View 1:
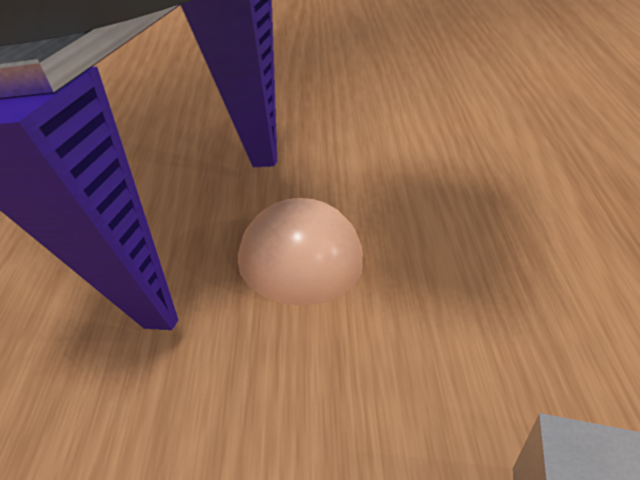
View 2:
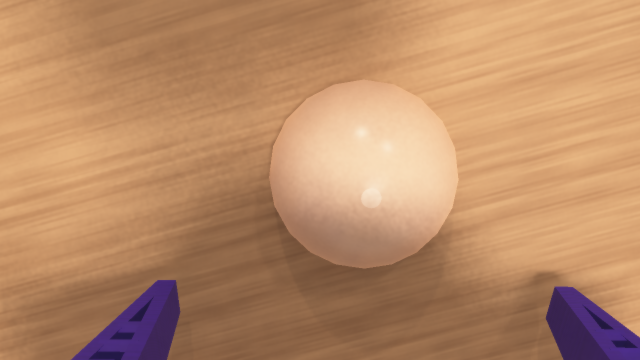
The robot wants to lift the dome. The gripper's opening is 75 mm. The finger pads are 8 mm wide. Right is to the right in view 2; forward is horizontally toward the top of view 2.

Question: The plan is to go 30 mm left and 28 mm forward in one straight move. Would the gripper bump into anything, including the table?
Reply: Yes
